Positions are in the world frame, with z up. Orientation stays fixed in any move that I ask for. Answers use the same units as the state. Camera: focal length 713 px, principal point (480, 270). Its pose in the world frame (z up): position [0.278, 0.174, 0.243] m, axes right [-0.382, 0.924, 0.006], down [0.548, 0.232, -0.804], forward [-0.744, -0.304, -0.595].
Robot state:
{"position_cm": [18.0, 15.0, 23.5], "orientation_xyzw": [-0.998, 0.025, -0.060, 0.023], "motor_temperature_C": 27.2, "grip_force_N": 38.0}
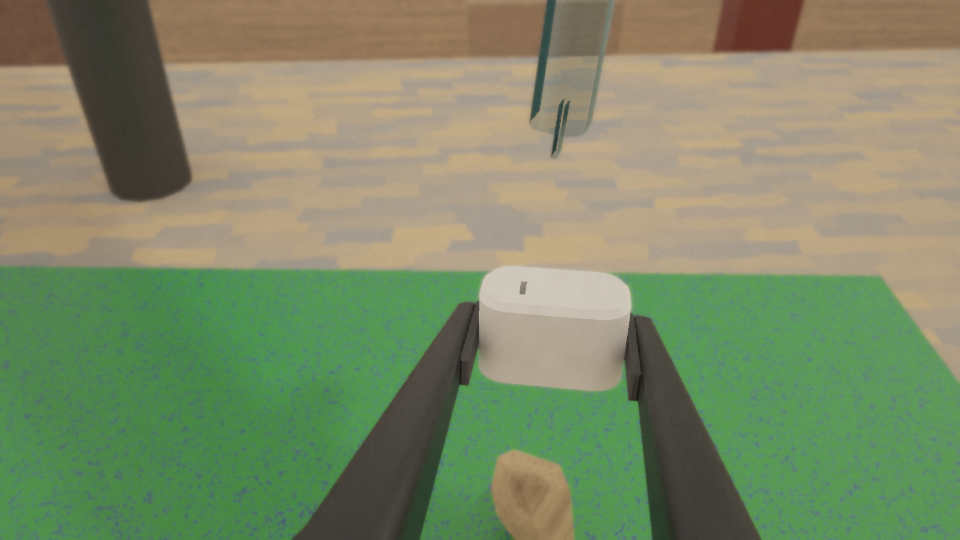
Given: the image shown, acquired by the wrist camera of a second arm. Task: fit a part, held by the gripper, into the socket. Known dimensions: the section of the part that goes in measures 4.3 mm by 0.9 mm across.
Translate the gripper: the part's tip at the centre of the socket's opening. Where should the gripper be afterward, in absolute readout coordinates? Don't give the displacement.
[17.8, 14.5, 20.8]
